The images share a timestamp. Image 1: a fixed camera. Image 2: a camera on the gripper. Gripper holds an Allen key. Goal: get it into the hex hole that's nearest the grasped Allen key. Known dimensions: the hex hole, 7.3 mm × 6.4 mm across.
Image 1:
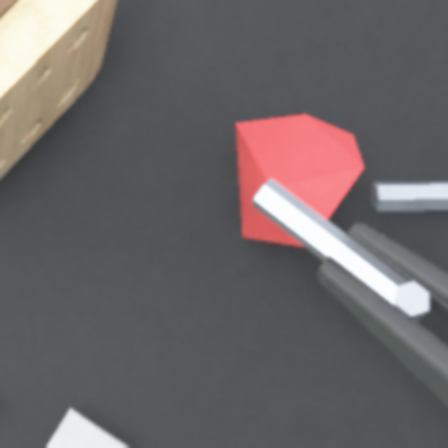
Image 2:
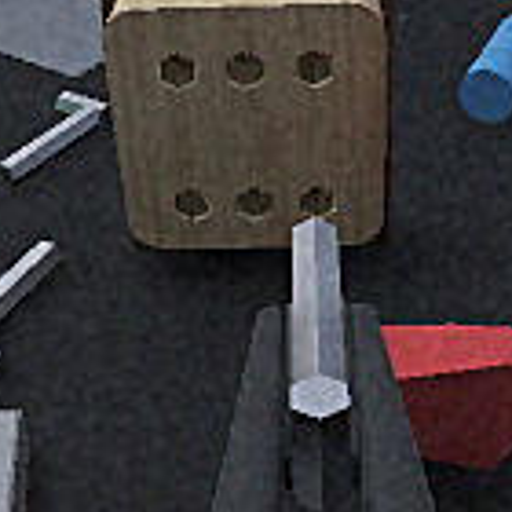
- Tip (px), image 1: [260, 190]
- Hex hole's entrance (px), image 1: [78, 38]
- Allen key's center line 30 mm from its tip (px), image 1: [384, 286]
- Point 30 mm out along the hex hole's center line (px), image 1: [187, 127]
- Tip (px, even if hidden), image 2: [314, 236]
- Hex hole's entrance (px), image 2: [314, 68]
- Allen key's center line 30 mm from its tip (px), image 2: [319, 384]
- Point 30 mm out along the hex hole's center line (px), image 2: [316, 157]
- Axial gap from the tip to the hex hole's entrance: 49 mm
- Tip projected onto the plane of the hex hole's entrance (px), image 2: [311, 71]
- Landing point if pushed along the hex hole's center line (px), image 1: [76, 41]
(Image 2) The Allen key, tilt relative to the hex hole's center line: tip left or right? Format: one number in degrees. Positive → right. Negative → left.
0
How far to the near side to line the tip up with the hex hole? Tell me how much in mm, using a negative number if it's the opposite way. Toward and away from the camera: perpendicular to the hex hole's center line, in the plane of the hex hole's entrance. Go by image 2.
0
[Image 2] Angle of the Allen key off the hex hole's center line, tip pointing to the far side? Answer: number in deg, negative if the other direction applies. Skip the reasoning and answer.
+3
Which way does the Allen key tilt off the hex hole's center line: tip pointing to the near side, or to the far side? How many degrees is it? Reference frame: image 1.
Far side, 3°
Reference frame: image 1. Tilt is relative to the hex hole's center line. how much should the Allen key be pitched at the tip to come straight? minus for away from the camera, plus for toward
+3°
